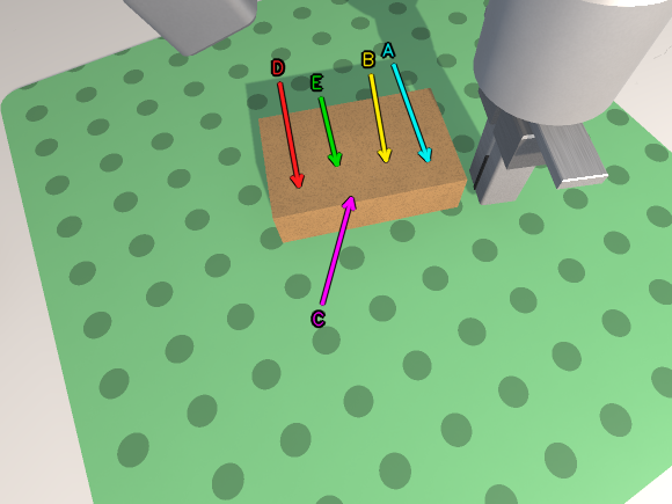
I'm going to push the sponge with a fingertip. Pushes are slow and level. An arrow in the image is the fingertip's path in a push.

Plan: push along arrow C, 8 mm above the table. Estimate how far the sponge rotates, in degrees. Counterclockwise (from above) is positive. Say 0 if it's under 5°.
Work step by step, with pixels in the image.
The push goes from [322, 303] to [351, 198].
In the image, it goes mostly up.
The center of mass is at [358, 163]. Projected to the push's height, it's at [359, 169].
The push's line passes through the center of mass.
Pushing up, through the center of mass, slides it with almost no turn.
Answer: 0
